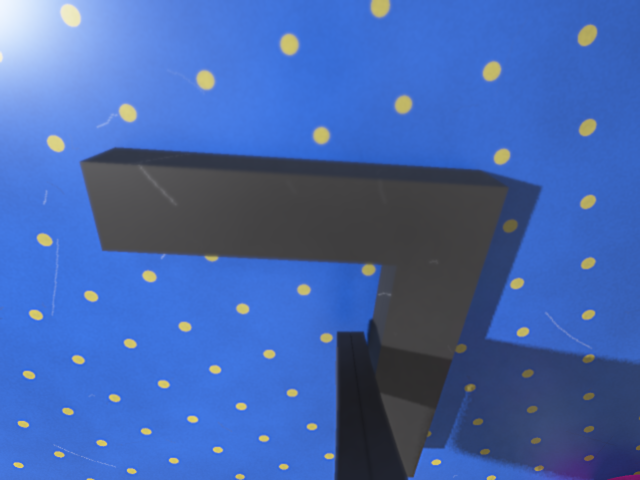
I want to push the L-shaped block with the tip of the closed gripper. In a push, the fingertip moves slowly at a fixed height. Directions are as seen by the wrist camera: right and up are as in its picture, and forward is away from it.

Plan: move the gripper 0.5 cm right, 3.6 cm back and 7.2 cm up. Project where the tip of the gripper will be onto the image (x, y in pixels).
(389, 41)

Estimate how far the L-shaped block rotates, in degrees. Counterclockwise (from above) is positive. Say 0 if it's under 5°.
0
